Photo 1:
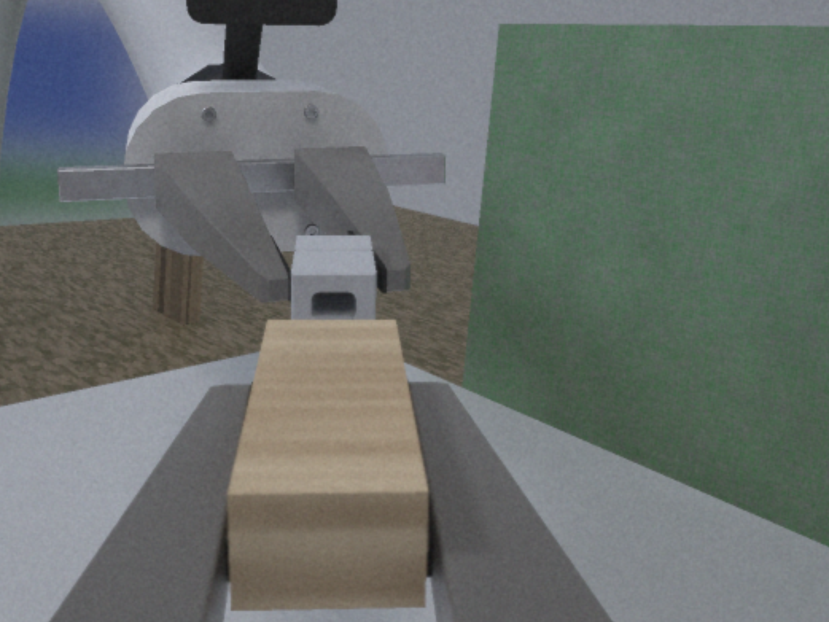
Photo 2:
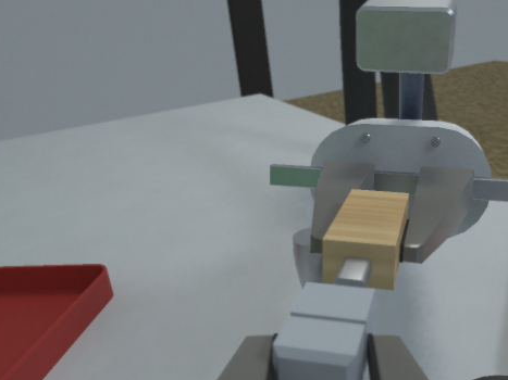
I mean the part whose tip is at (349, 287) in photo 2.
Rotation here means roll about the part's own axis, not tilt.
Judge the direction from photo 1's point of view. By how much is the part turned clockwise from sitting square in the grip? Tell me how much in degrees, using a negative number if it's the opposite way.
0
